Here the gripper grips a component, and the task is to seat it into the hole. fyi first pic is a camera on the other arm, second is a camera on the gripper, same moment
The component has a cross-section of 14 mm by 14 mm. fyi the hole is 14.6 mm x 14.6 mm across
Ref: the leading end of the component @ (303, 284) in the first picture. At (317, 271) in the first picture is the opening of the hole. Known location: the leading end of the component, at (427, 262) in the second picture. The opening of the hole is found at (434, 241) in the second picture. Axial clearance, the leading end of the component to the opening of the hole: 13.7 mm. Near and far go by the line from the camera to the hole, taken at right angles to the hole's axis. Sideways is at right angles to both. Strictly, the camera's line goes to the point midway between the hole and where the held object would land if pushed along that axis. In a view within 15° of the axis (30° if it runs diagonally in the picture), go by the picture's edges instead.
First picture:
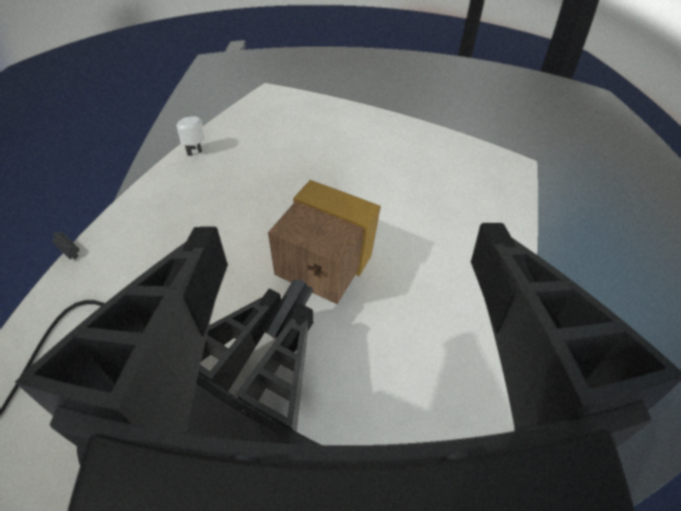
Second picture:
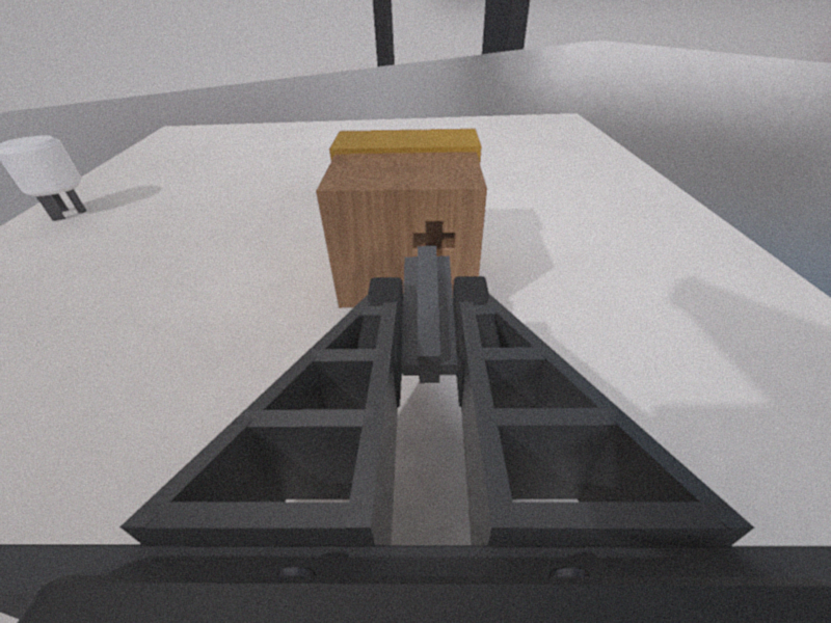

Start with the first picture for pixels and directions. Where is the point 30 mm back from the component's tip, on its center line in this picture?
(280, 324)

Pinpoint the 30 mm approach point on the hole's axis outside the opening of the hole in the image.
(293, 305)

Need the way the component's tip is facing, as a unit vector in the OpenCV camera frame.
[0.45, -0.80, 0.41]

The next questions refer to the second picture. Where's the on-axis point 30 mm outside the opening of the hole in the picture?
(436, 294)

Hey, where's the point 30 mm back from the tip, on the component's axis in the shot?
(428, 341)

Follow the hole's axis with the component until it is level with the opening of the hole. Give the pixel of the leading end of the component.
(426, 240)

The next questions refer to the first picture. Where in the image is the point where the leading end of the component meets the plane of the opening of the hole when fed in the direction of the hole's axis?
(313, 269)

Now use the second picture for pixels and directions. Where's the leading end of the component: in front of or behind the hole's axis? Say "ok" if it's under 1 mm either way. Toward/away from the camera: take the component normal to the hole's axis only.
ok

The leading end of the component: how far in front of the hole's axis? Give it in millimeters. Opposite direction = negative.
0.3

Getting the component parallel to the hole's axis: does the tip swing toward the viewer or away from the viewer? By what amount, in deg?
away, 12.0°

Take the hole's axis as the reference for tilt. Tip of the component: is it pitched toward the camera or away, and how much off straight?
Toward, 12.0°

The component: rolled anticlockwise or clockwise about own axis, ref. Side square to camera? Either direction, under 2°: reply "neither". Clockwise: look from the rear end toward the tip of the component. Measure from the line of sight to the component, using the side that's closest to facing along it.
neither
